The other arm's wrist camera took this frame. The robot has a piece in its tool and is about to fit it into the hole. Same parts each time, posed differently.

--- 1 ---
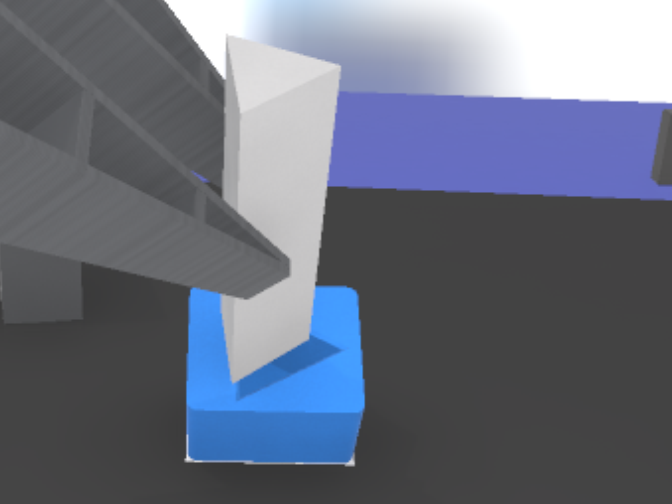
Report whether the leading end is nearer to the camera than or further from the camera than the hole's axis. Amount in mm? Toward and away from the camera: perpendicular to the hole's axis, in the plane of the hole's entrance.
0.9 mm nearer
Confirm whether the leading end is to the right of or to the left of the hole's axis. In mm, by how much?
4.7 mm left
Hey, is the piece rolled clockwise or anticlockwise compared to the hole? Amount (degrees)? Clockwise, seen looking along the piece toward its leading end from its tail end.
7° anticlockwise
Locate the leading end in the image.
(253, 343)
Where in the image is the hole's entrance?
(274, 346)
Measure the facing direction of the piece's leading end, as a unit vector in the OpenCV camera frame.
[-0.01, 0.60, 0.80]

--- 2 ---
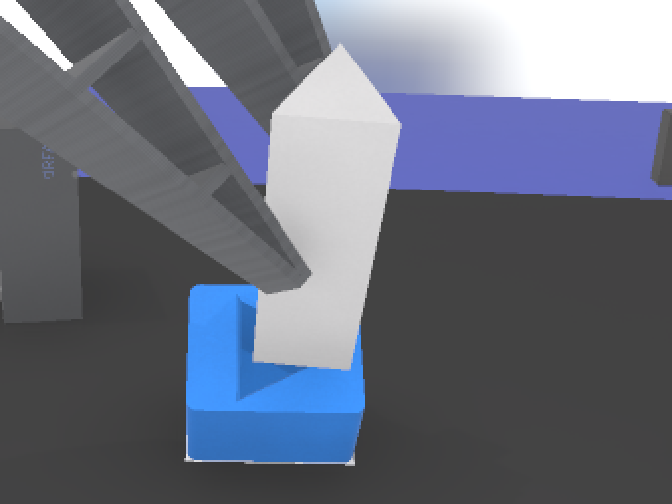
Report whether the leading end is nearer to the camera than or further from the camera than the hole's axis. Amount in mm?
0.9 mm further
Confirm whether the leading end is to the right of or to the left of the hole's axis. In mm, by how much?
6.2 mm right
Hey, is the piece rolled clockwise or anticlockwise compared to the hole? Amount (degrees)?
35° clockwise
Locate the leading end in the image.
(302, 342)
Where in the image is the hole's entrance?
(274, 346)
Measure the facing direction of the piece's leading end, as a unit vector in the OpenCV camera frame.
[-0.01, 0.54, 0.84]
